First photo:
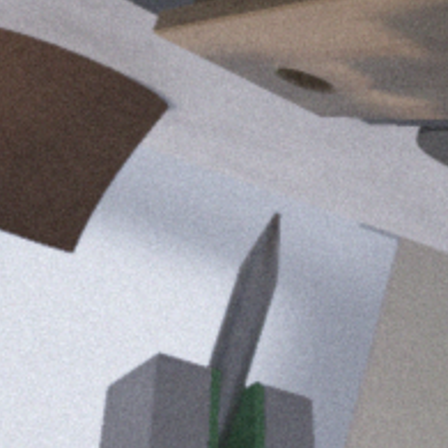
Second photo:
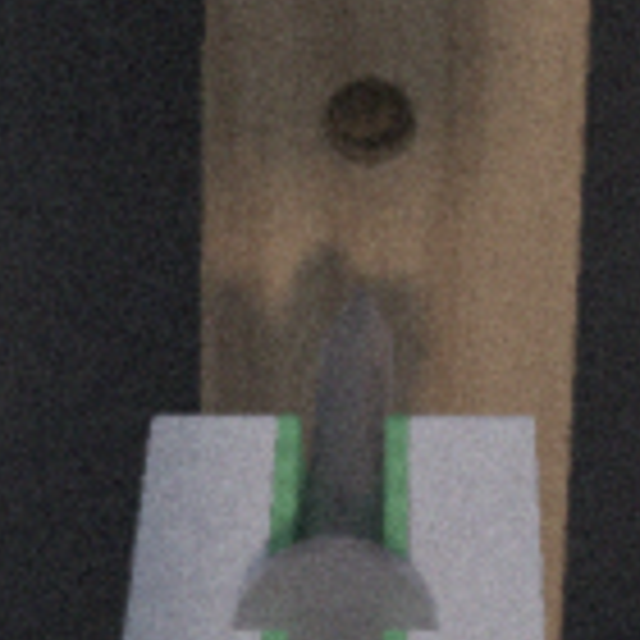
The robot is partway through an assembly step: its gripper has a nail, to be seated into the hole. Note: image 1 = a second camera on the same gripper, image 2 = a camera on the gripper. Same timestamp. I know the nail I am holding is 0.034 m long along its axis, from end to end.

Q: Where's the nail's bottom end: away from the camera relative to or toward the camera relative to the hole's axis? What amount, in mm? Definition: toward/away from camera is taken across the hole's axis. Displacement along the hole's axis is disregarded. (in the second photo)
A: away, 4.0 mm

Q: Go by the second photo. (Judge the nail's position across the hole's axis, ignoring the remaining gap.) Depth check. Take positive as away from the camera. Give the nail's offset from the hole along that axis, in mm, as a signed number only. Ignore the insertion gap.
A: +4.0

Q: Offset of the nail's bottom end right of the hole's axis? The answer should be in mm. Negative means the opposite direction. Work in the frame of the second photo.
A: 0.5
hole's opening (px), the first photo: [305, 81]
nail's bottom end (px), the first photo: [278, 212]
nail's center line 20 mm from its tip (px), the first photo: [224, 382]
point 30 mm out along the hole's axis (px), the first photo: [232, 305]
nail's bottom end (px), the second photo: [362, 287]
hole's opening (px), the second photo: [368, 125]
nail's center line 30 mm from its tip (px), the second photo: [338, 592]
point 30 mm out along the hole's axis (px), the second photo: [351, 331]
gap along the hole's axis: 18.0 mm
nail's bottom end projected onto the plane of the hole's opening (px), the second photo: [371, 170]
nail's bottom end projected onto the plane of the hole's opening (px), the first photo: [320, 79]

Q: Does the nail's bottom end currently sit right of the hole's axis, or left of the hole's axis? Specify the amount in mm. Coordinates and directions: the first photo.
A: right, 1.9 mm
